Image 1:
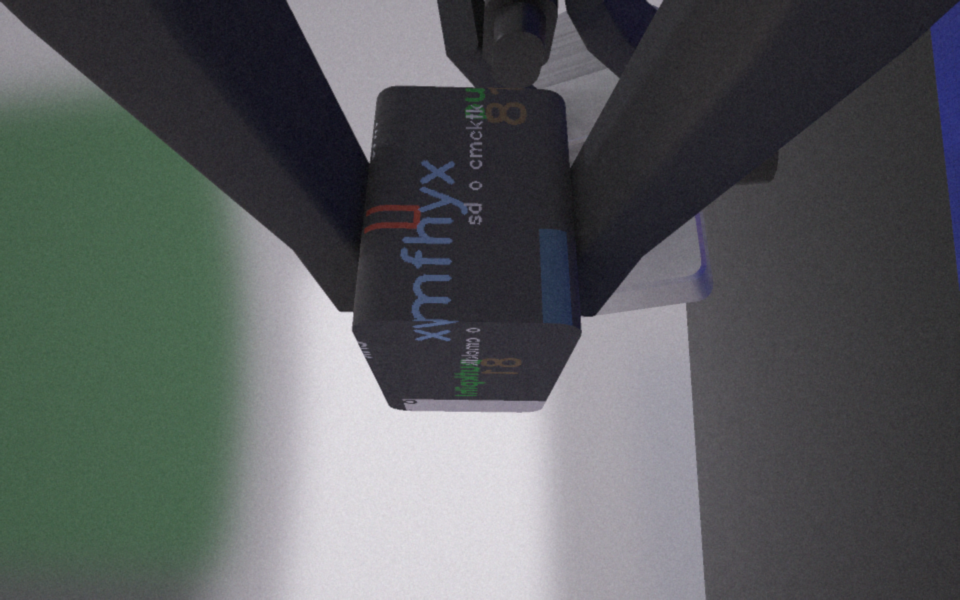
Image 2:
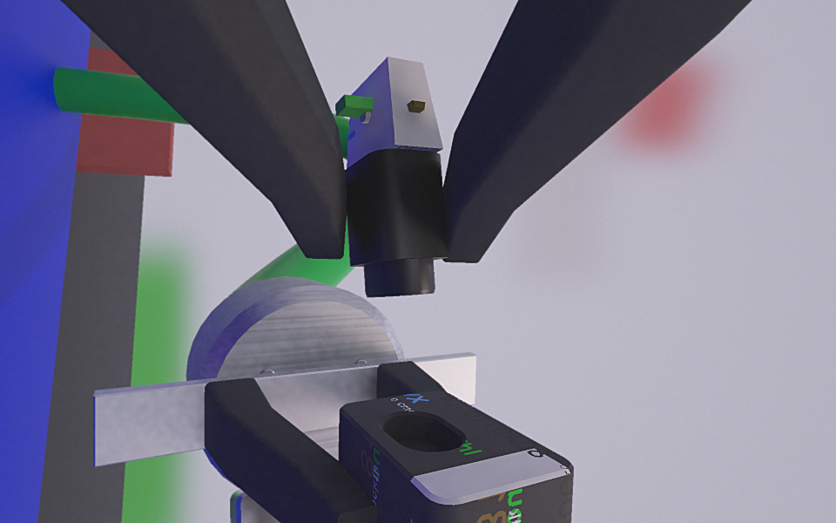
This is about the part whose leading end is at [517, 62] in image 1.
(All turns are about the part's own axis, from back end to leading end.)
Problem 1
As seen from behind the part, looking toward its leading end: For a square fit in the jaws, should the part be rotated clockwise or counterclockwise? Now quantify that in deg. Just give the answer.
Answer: 26 deg clockwise
